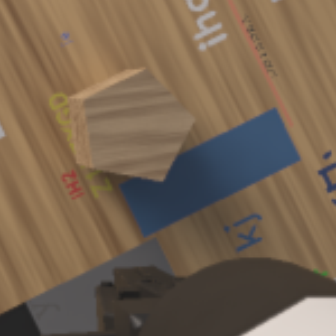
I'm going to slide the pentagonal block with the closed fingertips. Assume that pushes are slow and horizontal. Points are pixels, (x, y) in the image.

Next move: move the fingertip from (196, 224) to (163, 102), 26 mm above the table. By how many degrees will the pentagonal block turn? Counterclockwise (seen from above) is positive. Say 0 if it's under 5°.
31
